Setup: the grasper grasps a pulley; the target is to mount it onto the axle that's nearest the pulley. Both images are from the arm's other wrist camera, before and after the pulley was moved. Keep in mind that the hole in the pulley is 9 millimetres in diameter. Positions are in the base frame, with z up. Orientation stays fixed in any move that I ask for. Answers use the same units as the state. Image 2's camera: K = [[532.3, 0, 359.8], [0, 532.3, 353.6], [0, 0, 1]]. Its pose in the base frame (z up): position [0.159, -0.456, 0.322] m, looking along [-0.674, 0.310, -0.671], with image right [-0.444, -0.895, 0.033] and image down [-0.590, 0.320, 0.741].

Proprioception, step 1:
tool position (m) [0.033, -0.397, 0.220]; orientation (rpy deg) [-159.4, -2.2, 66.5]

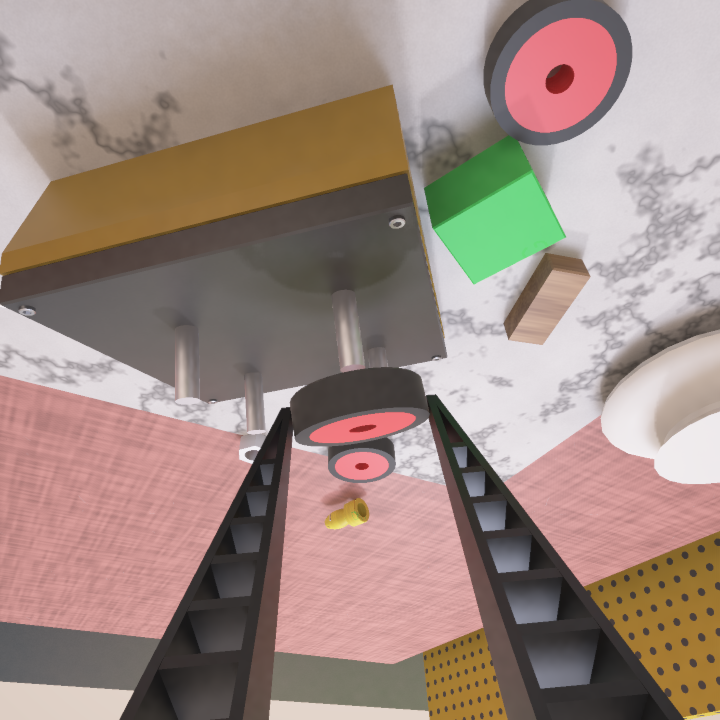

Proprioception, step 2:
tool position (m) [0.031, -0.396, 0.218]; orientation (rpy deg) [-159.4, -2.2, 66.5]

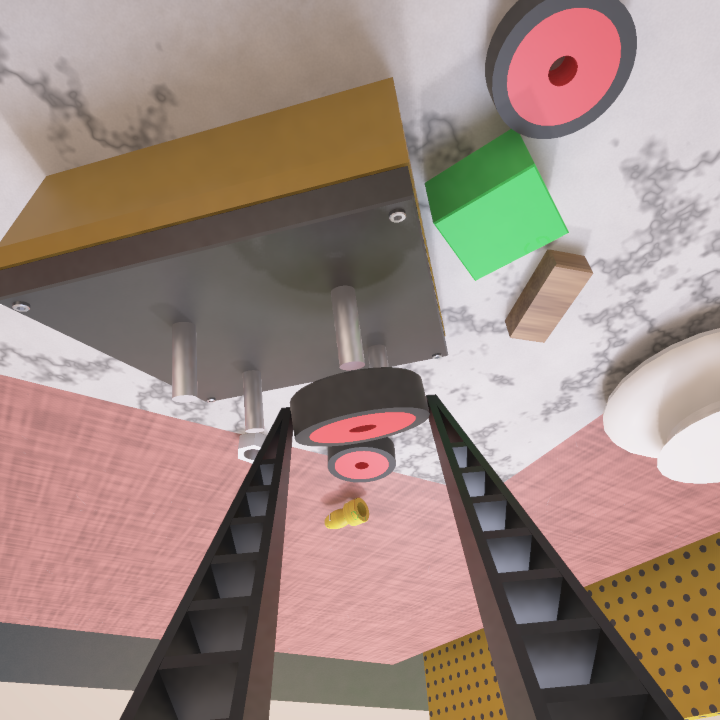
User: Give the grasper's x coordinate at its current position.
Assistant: 0.031
